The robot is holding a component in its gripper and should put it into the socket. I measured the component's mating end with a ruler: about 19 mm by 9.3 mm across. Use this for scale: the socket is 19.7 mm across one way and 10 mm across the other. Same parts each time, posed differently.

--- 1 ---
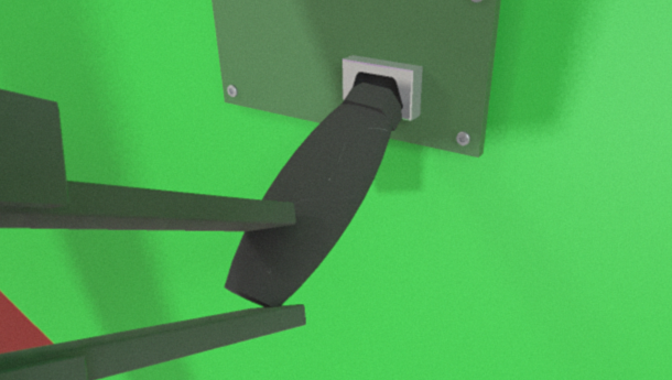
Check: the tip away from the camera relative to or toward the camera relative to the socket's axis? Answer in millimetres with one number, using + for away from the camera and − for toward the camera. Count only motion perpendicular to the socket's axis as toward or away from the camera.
-1.5
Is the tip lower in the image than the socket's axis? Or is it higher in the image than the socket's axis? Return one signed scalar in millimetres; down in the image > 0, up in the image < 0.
+1.4
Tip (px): [378, 94]
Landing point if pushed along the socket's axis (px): [381, 92]
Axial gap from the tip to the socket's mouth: 2.0 mm

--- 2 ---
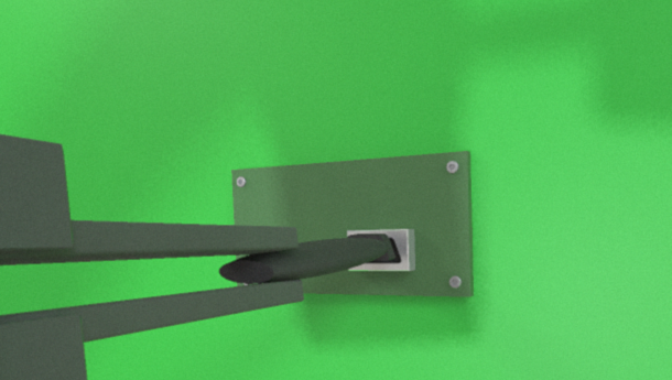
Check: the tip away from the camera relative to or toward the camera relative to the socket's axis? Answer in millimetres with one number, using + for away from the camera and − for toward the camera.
-0.5
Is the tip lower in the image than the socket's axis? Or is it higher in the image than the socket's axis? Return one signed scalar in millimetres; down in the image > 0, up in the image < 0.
-2.0
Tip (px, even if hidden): [375, 245]
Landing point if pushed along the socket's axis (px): [377, 245]
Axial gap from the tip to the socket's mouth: 2.0 mm
